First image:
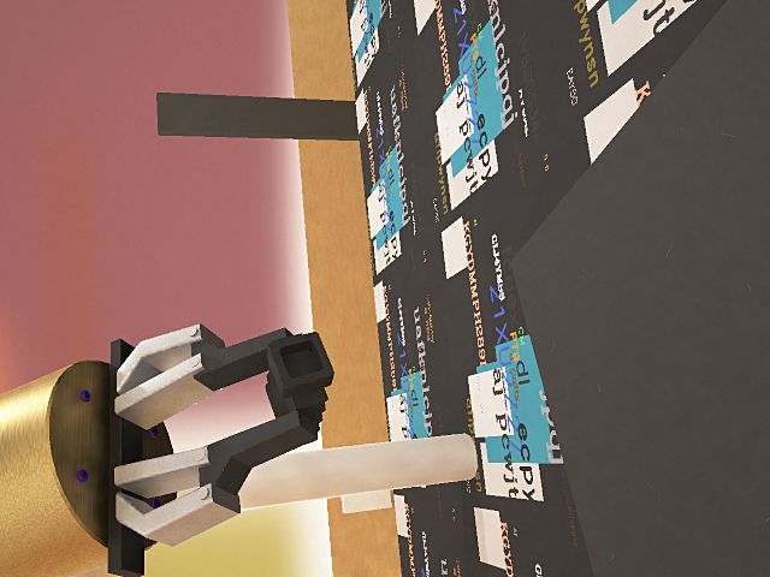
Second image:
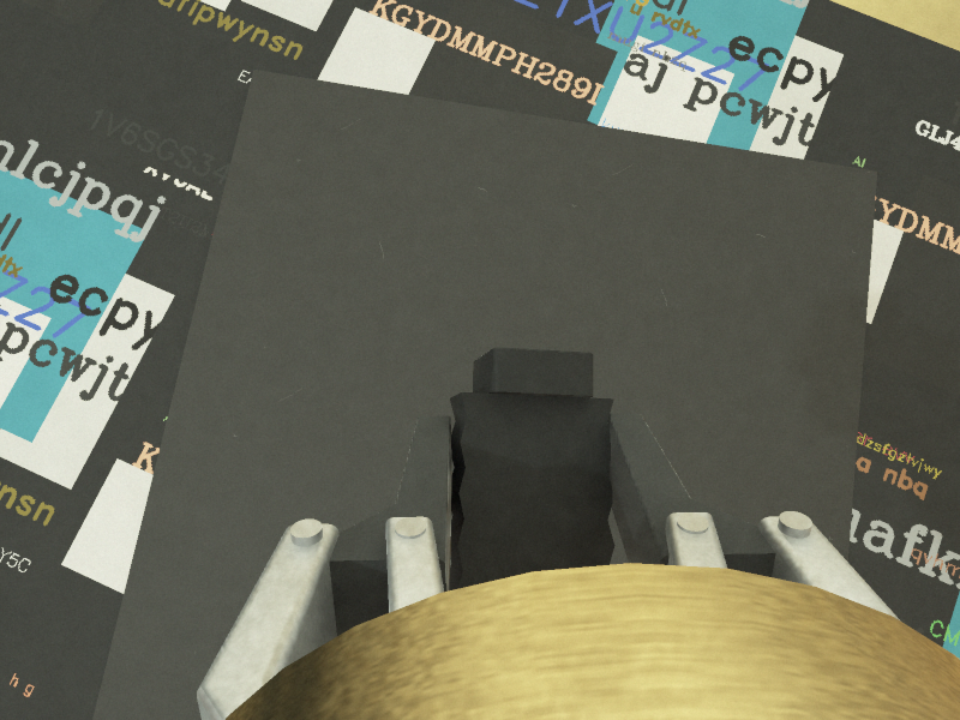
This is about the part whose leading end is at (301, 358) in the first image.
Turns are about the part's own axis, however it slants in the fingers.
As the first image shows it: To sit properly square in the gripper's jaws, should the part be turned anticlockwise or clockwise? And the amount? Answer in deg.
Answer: Clockwise, 11.4°
